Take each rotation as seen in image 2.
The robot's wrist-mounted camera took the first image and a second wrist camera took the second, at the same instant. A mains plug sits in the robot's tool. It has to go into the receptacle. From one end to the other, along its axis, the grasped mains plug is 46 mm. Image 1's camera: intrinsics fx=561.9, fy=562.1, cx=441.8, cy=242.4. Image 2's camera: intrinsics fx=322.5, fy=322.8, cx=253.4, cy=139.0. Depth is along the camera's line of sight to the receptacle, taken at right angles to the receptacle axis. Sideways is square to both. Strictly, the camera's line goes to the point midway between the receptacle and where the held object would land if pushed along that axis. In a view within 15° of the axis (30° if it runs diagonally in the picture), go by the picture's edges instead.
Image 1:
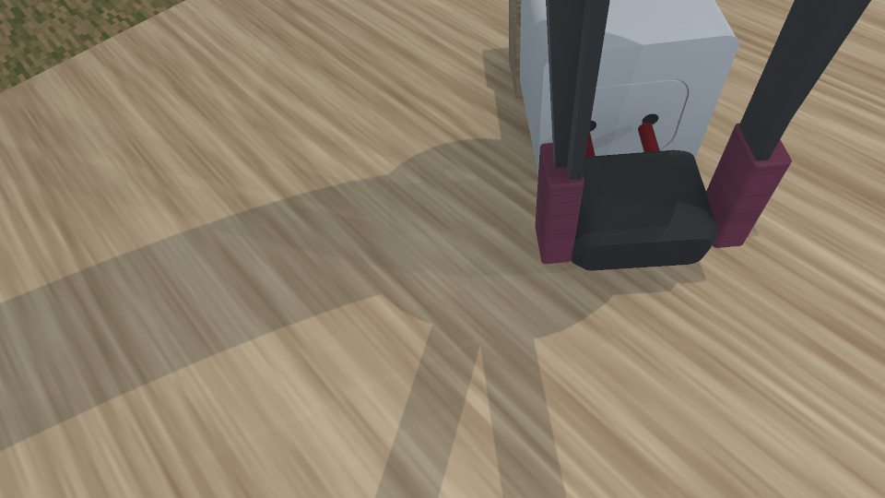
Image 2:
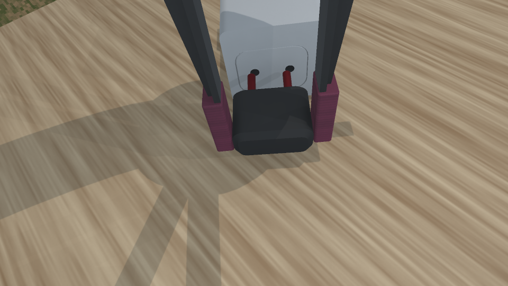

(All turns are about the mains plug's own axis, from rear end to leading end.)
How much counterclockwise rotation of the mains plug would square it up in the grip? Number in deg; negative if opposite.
0
